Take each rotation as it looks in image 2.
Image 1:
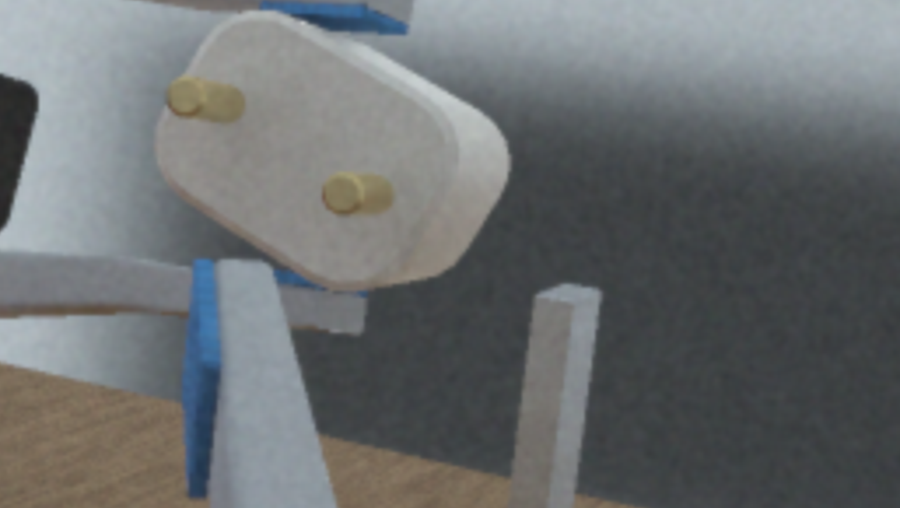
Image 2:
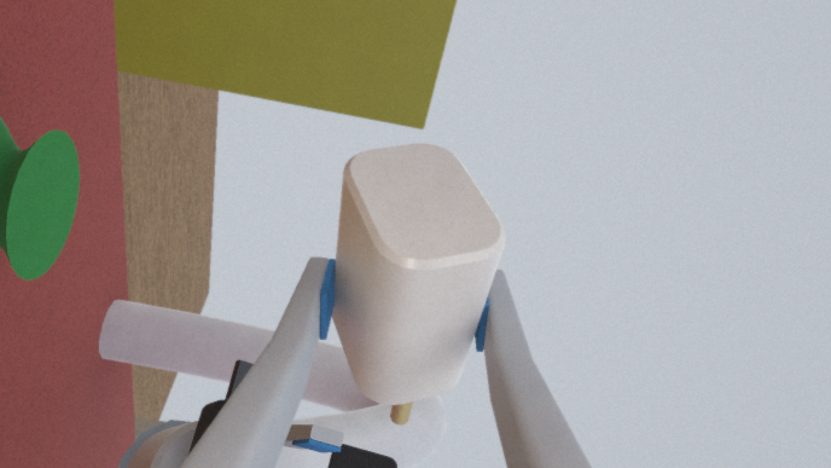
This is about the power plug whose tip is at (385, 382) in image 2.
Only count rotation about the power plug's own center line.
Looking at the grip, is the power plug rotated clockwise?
No
